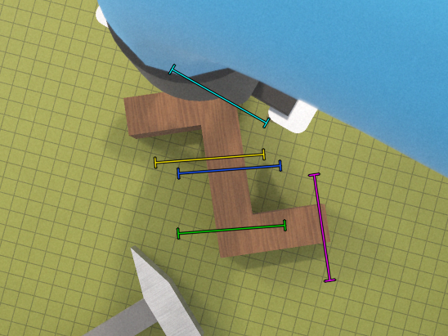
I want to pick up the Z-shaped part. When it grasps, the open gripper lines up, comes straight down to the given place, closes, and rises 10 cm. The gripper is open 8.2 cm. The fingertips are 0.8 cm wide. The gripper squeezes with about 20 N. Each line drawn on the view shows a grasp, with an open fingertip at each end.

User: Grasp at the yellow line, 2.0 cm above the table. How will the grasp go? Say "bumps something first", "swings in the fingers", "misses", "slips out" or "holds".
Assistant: holds
